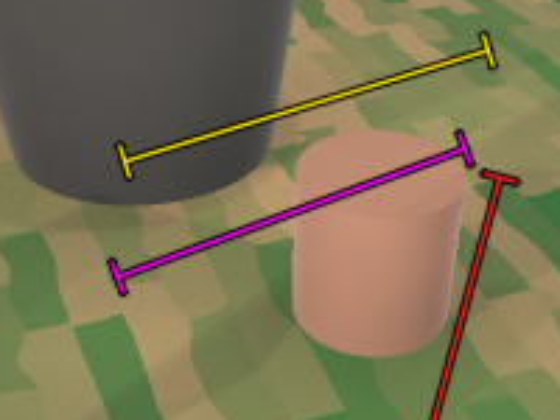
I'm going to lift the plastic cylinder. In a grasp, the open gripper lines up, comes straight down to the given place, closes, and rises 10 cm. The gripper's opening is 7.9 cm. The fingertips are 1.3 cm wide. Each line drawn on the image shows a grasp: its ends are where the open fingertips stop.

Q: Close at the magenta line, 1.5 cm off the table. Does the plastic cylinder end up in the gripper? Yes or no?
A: No
